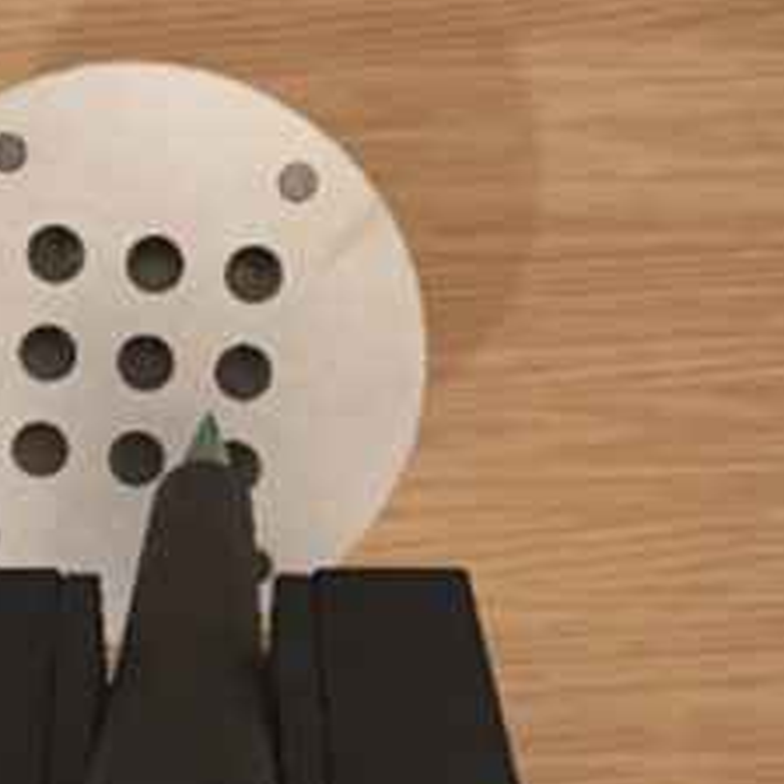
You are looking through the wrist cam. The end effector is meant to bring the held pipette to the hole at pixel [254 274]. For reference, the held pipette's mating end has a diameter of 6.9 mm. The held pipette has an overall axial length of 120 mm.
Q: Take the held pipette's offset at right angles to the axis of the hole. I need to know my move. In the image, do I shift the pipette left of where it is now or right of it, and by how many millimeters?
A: Right of it, 7 mm
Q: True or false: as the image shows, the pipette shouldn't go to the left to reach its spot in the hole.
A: True
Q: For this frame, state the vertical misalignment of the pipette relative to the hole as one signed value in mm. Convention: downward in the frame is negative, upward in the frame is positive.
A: -15 mm
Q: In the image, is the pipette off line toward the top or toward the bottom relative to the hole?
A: Toward the bottom
